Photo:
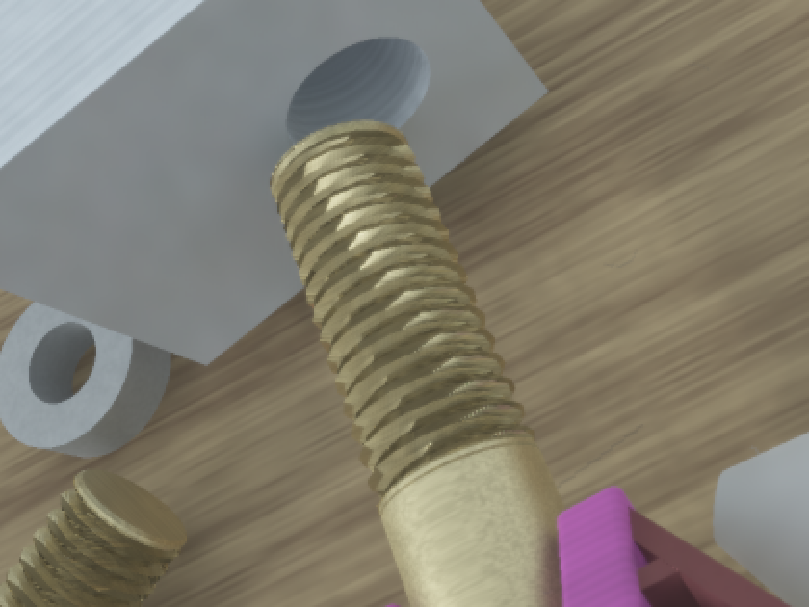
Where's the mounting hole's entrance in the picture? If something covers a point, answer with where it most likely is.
(360, 99)
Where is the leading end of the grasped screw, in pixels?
(339, 164)
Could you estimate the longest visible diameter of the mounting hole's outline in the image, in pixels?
159
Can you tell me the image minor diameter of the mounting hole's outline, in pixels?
98
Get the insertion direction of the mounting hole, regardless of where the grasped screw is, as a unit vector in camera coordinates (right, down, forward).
[-0.51, -0.69, 0.51]
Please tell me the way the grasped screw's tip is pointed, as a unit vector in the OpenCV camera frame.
[-0.38, -0.78, 0.51]
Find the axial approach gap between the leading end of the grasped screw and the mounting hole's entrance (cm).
0.35
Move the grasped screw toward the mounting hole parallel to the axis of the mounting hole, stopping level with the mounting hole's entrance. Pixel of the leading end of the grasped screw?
(326, 142)
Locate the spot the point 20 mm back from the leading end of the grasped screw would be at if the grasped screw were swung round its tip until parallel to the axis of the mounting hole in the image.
(428, 304)
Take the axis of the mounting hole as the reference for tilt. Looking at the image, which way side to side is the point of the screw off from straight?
Right
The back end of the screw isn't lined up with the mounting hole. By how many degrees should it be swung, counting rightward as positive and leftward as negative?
+9°
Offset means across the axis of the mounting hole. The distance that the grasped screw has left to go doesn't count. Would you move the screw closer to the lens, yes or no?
Yes
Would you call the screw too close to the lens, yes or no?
No
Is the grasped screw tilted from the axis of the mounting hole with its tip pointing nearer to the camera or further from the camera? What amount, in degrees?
1° nearer
